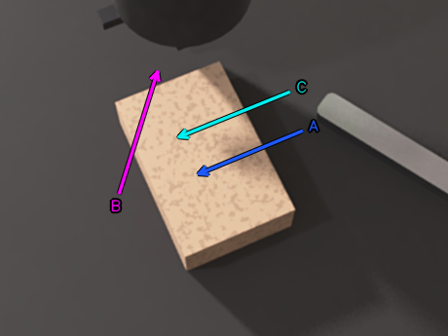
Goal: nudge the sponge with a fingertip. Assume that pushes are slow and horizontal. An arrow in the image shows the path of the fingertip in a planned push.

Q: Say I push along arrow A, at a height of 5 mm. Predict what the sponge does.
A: It slides along with almost no turn.
